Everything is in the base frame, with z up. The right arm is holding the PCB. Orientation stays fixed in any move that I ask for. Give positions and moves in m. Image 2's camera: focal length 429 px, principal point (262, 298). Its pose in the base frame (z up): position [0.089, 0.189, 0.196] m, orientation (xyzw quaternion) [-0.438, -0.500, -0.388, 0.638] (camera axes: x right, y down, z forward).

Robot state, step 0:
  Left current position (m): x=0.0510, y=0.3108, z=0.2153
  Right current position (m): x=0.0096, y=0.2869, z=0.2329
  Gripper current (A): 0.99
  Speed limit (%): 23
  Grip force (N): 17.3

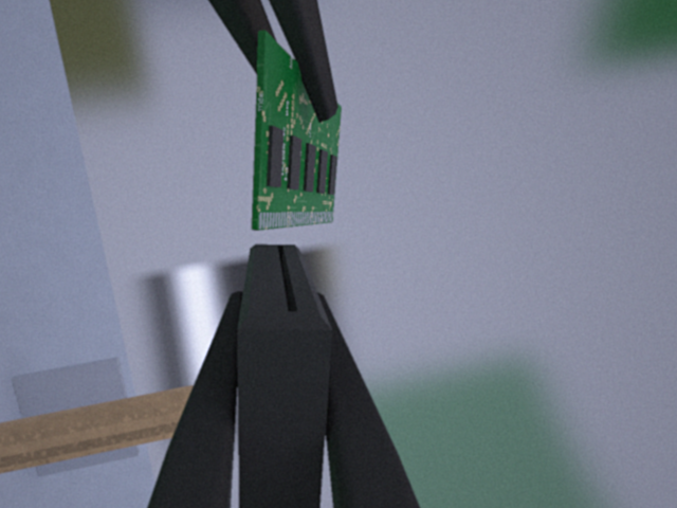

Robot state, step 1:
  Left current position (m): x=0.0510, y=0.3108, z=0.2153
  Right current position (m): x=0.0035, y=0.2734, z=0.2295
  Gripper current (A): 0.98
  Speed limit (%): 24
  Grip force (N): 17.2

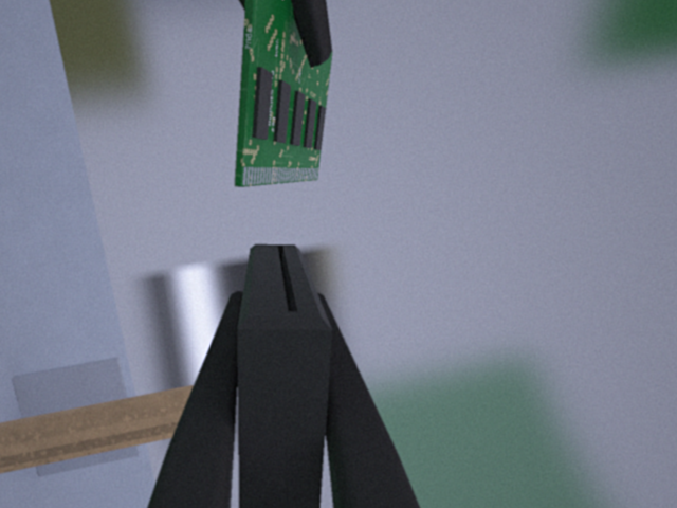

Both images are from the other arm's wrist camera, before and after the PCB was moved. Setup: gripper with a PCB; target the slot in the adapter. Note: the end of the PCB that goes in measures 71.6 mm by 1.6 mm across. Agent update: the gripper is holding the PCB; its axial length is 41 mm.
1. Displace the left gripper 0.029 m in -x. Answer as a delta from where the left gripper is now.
x=-0.0290, y=0.0000, z=0.0000
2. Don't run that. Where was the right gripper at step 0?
x=0.0096, y=0.2869, z=0.2329
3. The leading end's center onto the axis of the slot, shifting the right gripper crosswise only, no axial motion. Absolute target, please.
x=0.0068, y=0.2687, z=0.2283
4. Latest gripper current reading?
0.98 A
